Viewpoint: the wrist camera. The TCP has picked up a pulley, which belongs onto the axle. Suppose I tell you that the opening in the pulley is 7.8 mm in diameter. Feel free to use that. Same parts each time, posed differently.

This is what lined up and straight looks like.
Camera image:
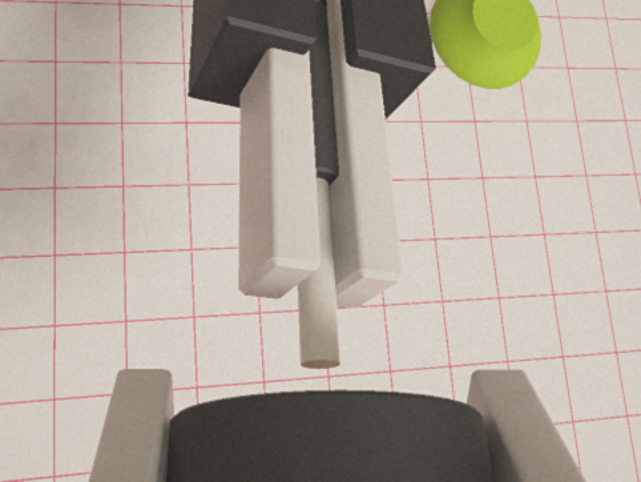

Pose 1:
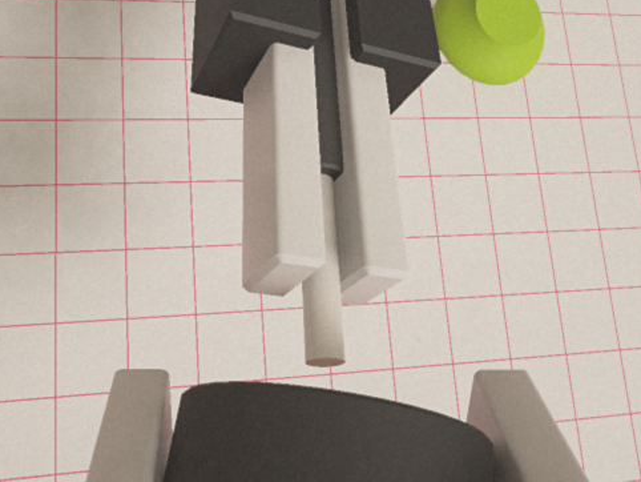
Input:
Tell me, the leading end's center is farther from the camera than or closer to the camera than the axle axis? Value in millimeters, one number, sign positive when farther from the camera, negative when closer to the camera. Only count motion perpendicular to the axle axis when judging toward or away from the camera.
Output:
1.6

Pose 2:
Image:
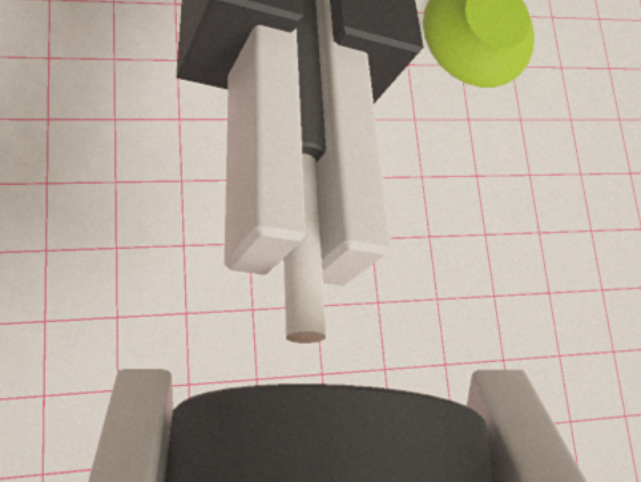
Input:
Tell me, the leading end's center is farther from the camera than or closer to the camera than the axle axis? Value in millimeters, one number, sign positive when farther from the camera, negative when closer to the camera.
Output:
4.6

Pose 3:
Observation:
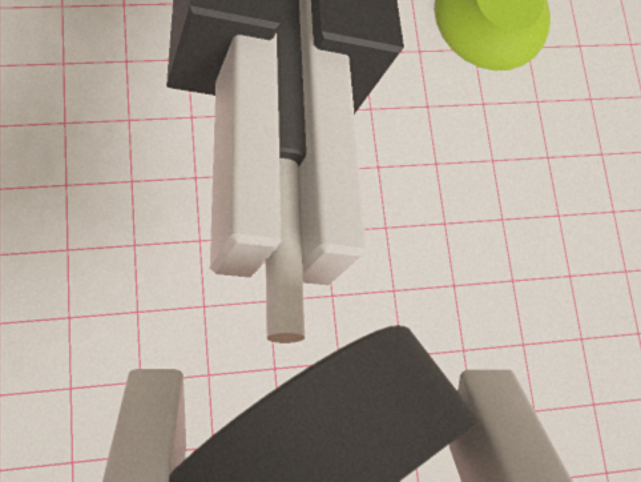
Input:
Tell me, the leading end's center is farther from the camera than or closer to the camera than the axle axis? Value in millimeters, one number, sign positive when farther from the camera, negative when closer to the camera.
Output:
-1.3

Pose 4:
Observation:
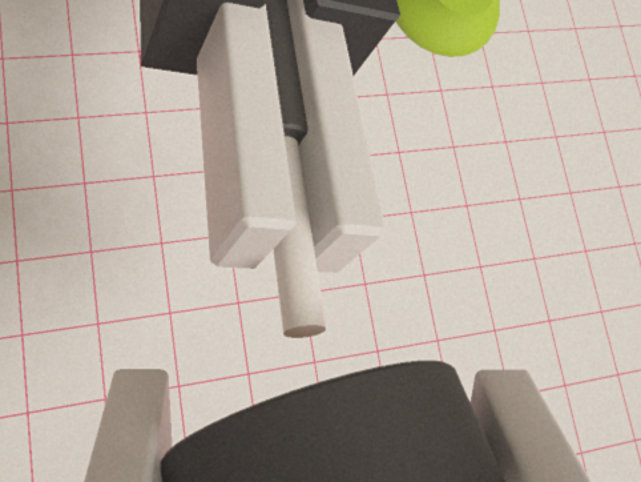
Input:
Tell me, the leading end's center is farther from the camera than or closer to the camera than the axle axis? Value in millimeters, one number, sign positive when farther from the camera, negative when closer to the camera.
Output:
12.4

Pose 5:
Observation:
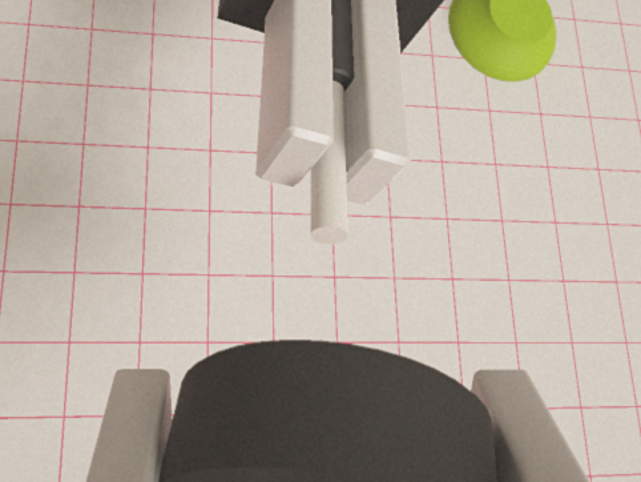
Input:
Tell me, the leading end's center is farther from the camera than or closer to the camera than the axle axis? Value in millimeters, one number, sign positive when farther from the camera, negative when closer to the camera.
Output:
5.9

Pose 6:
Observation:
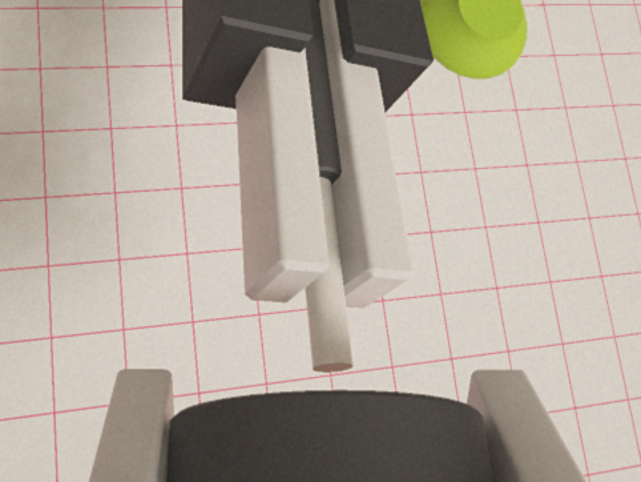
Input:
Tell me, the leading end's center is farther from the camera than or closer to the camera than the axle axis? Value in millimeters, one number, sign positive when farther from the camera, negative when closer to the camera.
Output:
1.9

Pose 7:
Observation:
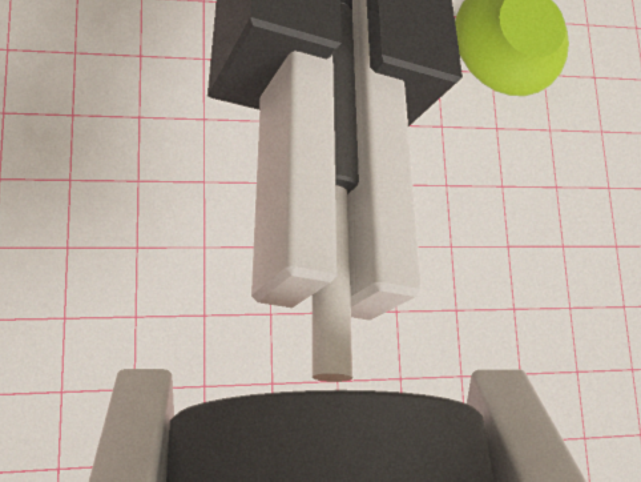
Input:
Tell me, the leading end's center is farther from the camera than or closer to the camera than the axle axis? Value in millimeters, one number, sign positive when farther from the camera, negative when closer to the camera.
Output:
1.2
